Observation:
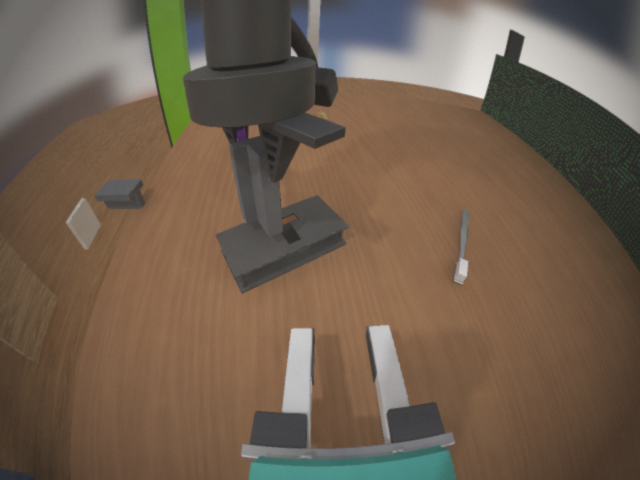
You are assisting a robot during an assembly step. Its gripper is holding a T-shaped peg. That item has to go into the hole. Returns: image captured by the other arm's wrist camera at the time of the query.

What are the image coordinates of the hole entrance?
(286, 229)
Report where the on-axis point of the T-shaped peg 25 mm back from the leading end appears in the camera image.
(264, 200)
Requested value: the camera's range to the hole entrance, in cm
23.9 cm
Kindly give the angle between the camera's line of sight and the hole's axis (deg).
45
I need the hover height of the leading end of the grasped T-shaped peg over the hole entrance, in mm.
13.3
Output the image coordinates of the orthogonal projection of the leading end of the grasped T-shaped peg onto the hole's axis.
(285, 219)
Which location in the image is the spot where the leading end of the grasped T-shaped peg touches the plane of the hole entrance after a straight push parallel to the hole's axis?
(269, 233)
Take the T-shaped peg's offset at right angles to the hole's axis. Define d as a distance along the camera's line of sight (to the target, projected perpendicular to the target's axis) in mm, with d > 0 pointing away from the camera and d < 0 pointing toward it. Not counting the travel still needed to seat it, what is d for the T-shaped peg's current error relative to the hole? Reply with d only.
-2.8
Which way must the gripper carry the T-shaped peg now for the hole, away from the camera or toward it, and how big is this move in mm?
Away from the camera, 2.8 mm.
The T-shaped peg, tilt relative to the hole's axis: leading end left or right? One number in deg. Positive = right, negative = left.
0
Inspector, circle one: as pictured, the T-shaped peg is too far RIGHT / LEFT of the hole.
Left
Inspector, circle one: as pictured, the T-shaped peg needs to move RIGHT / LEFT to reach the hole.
Right
